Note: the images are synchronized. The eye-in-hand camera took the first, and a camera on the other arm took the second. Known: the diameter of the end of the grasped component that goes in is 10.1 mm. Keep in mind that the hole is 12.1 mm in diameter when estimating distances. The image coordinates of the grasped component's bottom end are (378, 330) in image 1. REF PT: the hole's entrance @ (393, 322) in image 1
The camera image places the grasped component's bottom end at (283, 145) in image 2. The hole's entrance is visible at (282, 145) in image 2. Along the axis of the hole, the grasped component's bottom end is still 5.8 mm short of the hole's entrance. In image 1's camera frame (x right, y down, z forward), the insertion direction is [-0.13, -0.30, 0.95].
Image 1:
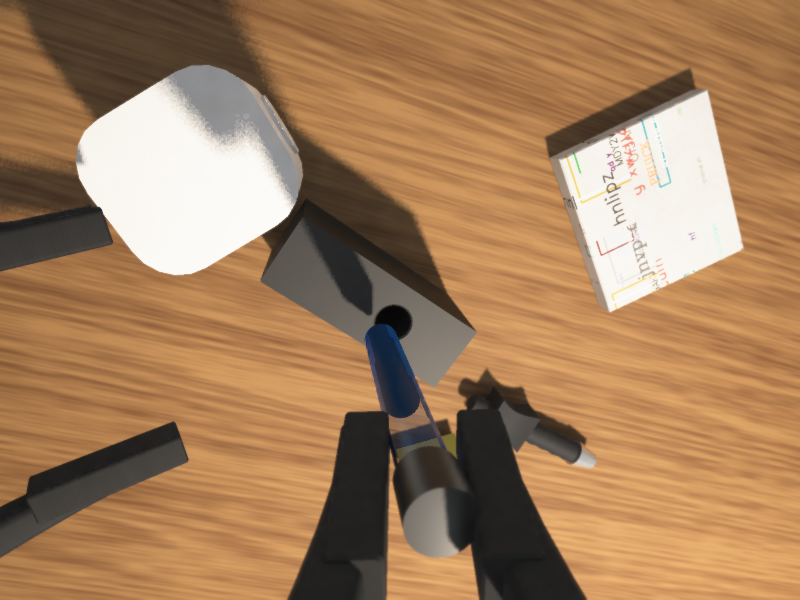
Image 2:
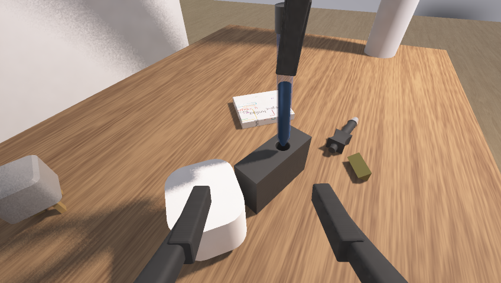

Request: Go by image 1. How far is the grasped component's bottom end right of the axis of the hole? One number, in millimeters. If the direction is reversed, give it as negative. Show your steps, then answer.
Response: Tip at (378, 330), hole at (393, 322)
Gap along the axis ≈ 5.8 mm
Pushed straight in, it lands at (376, 324)
Its miss has a component of 16.8 px left
Scale that way ≈ 2.99 px/mm
Offset = 16.8 / 2.99 = 5.6 mm
Final answer: -5.6
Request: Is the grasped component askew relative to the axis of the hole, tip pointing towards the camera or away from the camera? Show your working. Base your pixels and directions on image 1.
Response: Tip at (378, 330)
50 mm back along its center line: (399, 393)
If it were straight, that would be at (399, 405)
The difference has a component of 11.4 px towards the camera
At about 3.74 px/mm, that's 11.4 / 3.74 = 3.0 mm
Its rear end leans asin(3.0 / 50) = 3° that way, so its tip points away from the camera
Final answer: away
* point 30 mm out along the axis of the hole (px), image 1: (406, 358)
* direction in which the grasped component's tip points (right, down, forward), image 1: [-0.13, -0.24, 0.96]
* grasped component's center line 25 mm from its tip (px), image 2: (283, 120)
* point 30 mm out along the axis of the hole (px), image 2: (285, 117)
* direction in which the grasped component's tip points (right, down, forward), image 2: [0.09, 0.73, 0.68]
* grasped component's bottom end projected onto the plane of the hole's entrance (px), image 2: (282, 150)
